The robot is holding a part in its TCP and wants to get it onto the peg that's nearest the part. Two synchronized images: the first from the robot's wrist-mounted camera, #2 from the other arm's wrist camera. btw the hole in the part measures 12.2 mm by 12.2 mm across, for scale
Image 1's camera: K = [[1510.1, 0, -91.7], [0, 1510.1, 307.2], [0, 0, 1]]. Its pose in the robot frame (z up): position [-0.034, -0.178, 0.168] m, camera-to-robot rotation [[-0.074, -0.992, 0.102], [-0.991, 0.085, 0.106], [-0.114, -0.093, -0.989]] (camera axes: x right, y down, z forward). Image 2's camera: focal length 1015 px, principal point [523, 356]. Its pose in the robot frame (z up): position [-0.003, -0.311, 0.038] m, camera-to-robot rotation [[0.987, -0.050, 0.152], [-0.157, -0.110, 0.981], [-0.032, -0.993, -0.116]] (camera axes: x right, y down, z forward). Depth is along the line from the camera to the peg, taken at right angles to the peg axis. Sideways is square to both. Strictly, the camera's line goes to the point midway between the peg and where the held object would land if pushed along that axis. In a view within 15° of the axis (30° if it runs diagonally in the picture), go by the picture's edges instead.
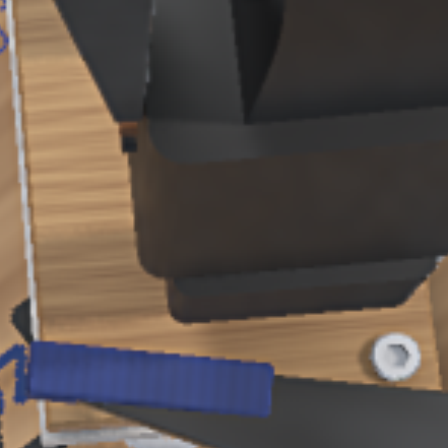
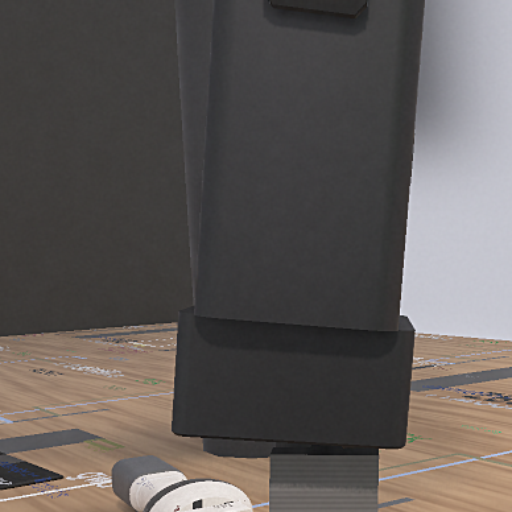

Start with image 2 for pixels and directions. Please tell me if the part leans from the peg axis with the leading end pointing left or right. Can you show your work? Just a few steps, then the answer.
Leading end at [296, 423]
30 mm back along its center line: [316, 147]
If it were straight, that would be at [301, 145]
The difference has a component of 15.5 px right
At about 9.59 px/mm, that's 15.5 / 9.59 = 1.6 mm
Its tail end leans asin(1.6 / 30) = 3° that way, so its leading end points left
Answer: left

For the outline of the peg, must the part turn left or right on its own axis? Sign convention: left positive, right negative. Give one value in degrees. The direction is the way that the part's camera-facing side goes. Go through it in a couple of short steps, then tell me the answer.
Across its leading end, its midline runs from [188, 416] to [402, 430]
Matched to the peg, that would run from [188, 416] to [402, 430]
So it's rolled about 0°
Answer: 0

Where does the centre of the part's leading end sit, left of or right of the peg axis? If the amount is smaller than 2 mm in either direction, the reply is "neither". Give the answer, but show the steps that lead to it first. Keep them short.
Leading end at [296, 423], peg at [326, 444]
Gap along the axis ≈ 2.3 mm
Pushed straight on, it lands at [296, 444]
Its miss has a component of 30.2 px left
Scale that way ≈ 9.28 px/mm
Offset = 30.2 / 9.28 = 3.3 mm
Answer: left

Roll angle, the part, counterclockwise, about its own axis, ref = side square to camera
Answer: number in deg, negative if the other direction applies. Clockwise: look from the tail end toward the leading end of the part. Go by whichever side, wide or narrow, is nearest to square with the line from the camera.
-3
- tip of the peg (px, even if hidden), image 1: [272, 175]
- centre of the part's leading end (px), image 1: [276, 202]
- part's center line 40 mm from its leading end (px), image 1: [338, 45]
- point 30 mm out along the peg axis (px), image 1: [315, 82]
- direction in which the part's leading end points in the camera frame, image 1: [0.12, 0.22, 0.97]
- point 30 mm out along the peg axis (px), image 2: [332, 169]
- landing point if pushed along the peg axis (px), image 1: [273, 207]
